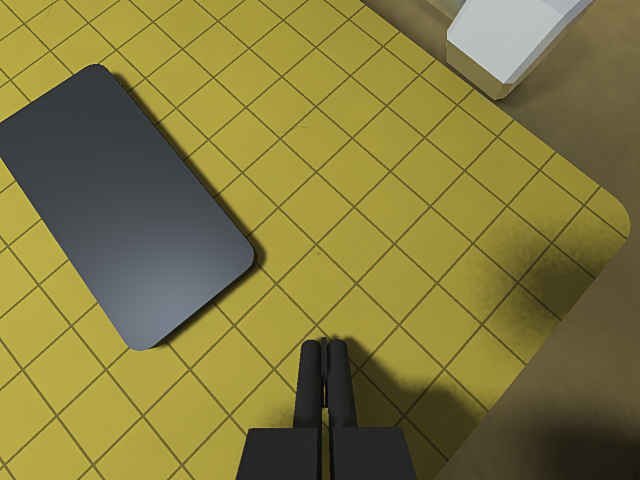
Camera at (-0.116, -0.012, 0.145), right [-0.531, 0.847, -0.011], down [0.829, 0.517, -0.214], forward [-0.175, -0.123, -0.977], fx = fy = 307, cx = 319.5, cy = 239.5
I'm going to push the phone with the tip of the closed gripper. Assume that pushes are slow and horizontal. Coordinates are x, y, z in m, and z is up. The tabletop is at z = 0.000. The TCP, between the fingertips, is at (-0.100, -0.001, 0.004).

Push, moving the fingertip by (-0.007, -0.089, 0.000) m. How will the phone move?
It slides along with almost no turn.

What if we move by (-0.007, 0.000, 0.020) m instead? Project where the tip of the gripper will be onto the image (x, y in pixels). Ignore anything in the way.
(333, 345)

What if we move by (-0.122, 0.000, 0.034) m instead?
(487, 91)

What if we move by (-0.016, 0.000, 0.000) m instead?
(342, 322)

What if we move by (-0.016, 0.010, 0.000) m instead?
(362, 333)
